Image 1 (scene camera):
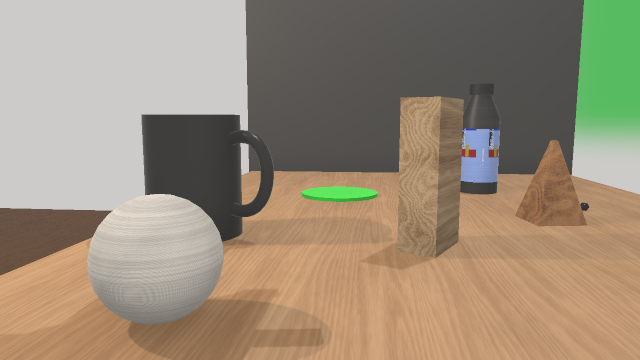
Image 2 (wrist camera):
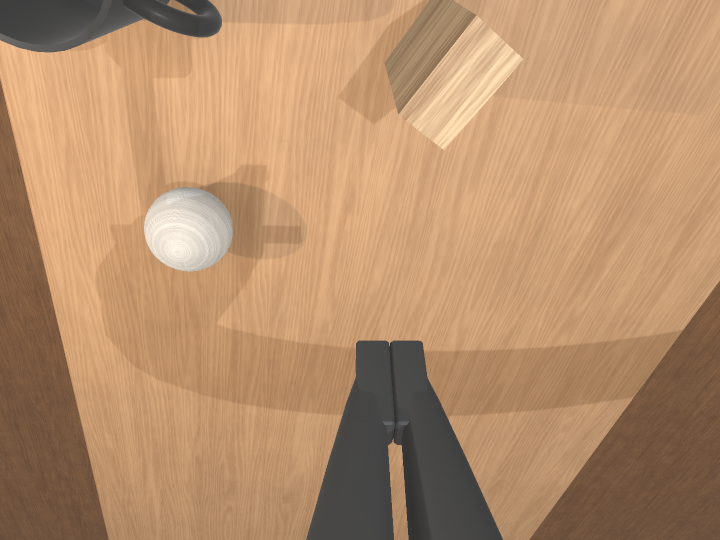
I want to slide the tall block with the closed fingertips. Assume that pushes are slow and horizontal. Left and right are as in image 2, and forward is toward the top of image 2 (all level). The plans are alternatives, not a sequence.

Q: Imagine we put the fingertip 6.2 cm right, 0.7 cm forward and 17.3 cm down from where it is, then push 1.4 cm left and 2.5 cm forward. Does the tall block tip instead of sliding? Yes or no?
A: Yes

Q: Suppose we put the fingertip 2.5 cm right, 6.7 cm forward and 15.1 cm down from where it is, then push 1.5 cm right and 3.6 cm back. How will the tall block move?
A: It starts to tip over.
